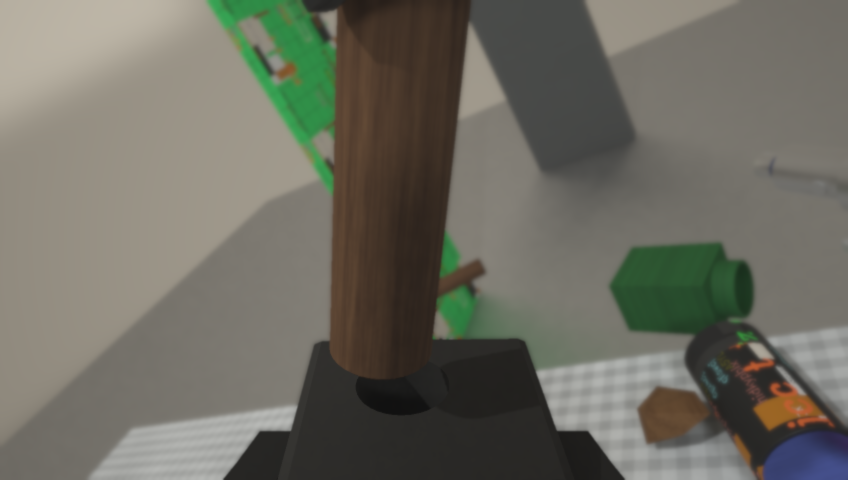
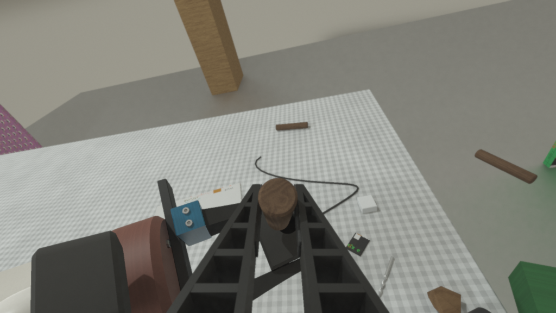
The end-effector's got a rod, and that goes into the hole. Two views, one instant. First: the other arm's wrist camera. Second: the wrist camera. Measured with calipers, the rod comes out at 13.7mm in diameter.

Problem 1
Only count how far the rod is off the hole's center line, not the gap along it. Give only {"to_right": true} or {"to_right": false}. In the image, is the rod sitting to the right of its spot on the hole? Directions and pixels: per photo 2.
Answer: {"to_right": false}

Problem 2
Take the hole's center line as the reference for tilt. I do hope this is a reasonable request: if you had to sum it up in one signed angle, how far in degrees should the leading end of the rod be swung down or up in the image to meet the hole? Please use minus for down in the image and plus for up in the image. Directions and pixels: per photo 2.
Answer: -5°

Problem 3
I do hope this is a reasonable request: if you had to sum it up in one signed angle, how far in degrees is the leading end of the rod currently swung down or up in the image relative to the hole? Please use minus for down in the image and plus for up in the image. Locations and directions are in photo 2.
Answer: +5°
